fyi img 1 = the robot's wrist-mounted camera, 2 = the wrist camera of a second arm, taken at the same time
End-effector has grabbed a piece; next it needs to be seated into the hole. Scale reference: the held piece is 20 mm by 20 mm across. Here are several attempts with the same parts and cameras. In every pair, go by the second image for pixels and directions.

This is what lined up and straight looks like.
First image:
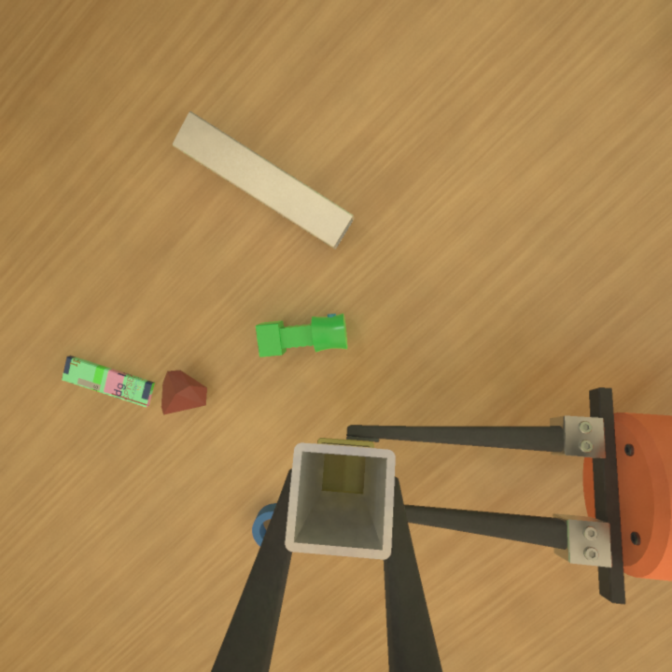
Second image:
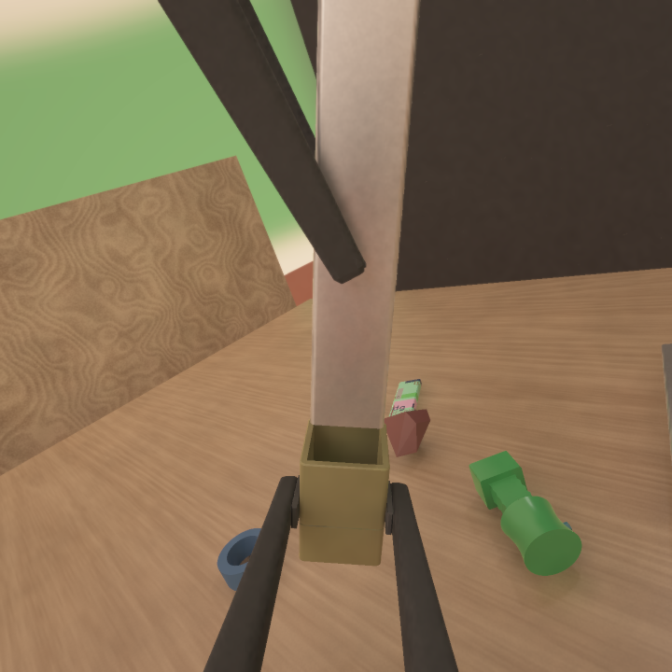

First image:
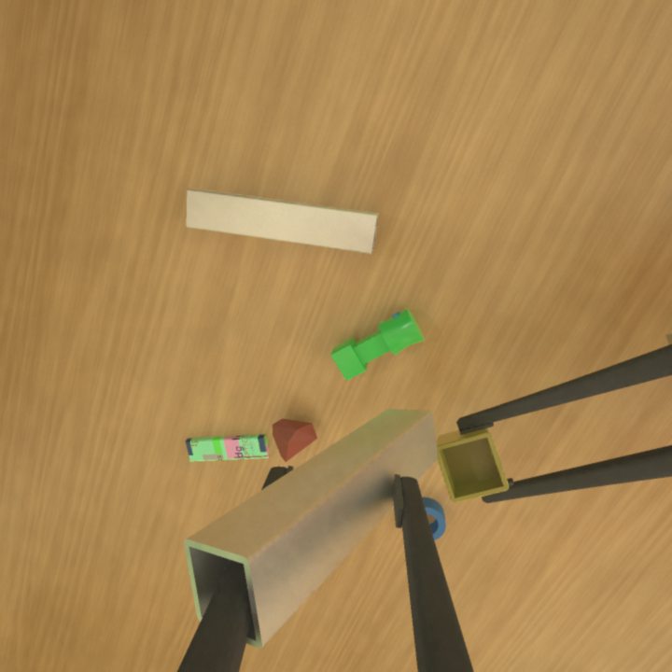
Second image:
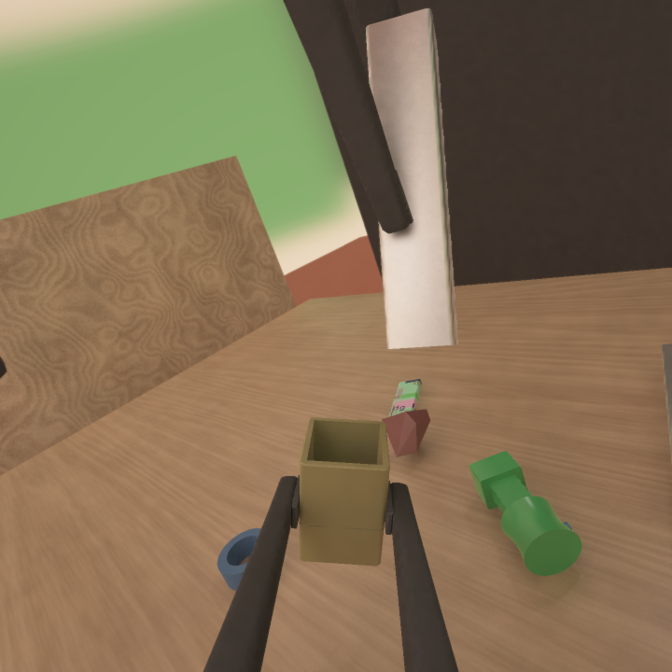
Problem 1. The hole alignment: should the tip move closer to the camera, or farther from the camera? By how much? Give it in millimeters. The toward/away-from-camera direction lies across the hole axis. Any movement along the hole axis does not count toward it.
Closer, 19.1 mm

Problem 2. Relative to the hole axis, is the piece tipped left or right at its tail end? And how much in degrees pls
Left, 9°

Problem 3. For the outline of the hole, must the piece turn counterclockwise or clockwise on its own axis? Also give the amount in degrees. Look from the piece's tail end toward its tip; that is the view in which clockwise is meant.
Counterclockwise, 15°
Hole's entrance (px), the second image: (346, 440)
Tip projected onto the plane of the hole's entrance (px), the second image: (416, 415)
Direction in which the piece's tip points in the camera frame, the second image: [0.06, 1.00, -0.02]
